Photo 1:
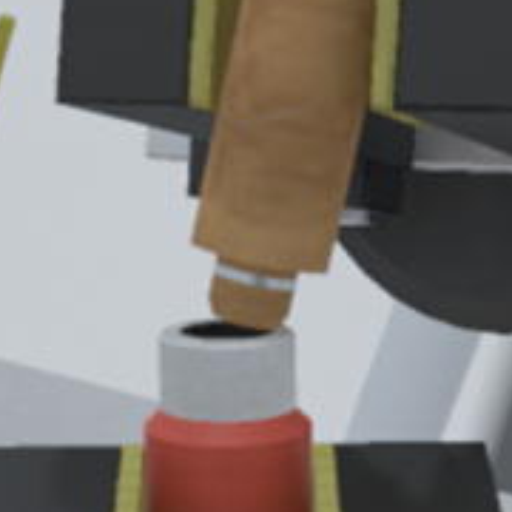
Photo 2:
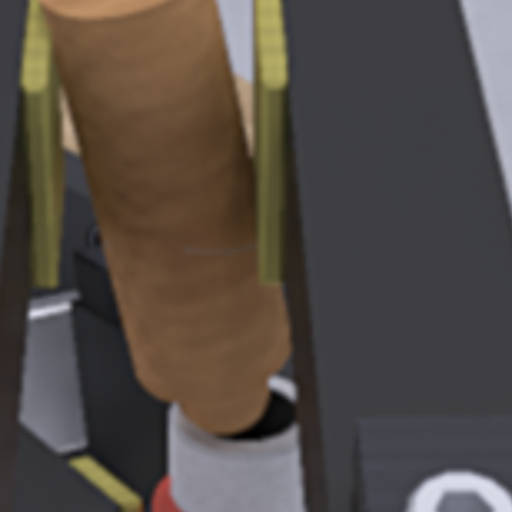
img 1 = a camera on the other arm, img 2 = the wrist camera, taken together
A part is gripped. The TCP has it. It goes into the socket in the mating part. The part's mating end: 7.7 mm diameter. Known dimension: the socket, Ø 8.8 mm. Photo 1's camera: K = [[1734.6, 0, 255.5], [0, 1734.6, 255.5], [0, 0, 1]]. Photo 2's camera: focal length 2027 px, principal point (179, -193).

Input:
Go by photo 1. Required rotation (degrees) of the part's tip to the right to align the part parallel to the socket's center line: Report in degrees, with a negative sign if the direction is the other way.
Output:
13.0
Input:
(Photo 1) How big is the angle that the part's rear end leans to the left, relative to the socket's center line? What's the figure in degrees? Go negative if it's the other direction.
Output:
-13.0
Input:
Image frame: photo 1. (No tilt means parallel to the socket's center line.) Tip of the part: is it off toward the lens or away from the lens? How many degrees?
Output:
Toward the lens, 3.1°
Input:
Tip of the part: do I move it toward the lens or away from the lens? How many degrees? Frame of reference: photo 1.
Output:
Away from the lens, 3.1°
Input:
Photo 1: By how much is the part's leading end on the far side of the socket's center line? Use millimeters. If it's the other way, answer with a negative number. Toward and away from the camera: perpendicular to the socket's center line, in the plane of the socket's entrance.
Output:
0
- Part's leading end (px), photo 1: (245, 321)
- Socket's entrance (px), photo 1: (226, 330)
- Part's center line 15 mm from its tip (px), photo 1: (280, 160)
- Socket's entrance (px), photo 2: (245, 412)
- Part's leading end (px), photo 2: (227, 407)
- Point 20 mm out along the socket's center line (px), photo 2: (244, 191)
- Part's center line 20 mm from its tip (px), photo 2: (179, 208)
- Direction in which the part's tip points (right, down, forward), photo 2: [0.20, 0.90, 0.40]
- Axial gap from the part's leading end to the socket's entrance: 1 mm
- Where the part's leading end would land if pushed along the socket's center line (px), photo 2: (227, 416)
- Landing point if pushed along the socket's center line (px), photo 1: (245, 330)
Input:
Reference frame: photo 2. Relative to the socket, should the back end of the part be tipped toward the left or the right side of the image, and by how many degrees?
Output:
Toward the right side, 10.4 degrees
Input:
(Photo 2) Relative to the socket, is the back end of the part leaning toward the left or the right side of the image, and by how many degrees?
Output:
Toward the left side, 10.4 degrees
